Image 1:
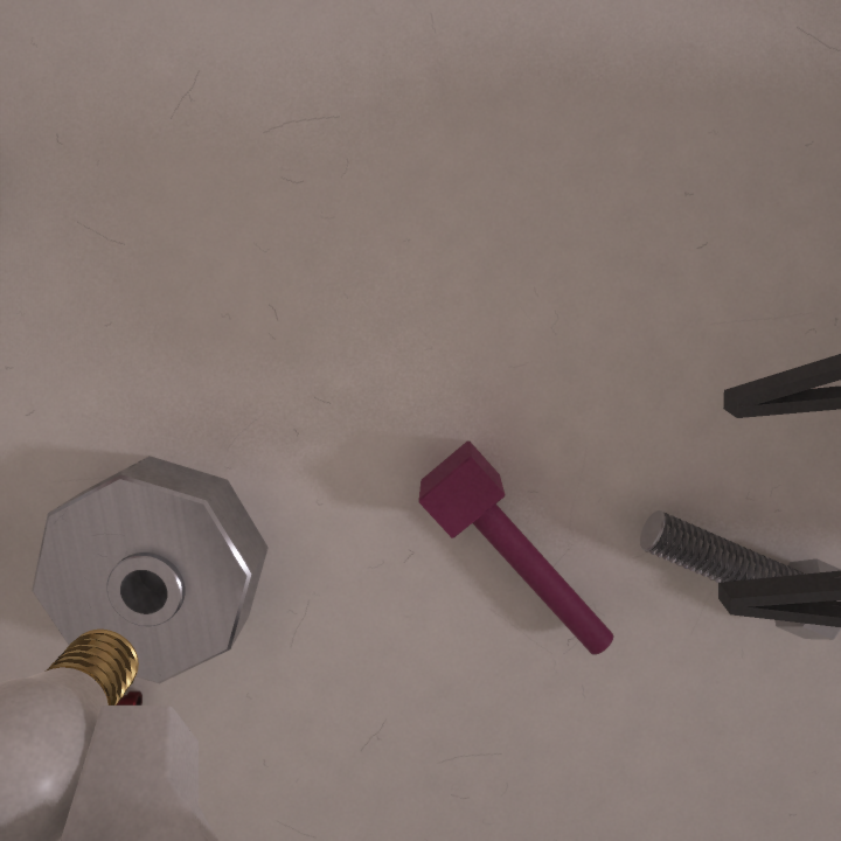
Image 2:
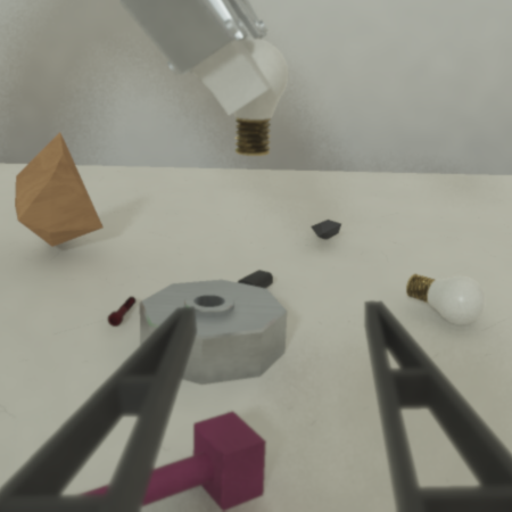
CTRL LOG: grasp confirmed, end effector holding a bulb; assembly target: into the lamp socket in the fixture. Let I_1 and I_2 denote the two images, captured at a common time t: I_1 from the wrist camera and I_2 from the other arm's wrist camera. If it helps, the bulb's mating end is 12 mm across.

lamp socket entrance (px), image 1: [143, 592]
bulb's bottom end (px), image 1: [105, 659]
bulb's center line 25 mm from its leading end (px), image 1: [18, 763]
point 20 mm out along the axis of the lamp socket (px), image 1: [108, 630]
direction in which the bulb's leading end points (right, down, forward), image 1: [0.03, -0.22, 0.97]
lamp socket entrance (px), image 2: [209, 300]
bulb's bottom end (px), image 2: [252, 152]
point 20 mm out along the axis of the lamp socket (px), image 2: [210, 253]
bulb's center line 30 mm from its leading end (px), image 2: [254, 60]
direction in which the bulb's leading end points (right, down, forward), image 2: [-0.03, 0.95, 0.30]
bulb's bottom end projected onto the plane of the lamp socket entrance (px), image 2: [246, 328]
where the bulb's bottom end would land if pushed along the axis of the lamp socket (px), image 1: [221, 524]
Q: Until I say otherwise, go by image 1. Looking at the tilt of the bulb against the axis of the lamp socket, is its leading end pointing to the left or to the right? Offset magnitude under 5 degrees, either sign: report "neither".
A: neither
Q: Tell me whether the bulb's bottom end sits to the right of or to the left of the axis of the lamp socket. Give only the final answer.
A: right
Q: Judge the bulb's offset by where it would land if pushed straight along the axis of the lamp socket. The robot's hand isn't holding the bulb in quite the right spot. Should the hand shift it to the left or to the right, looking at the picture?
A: It should shift it to the left.
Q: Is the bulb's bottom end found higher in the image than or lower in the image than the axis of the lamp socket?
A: higher
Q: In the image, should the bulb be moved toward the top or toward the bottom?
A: Bottom
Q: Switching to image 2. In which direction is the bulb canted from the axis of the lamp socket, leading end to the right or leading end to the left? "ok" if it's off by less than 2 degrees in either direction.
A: ok
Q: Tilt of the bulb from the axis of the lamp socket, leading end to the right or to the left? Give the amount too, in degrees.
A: right, 1 degree
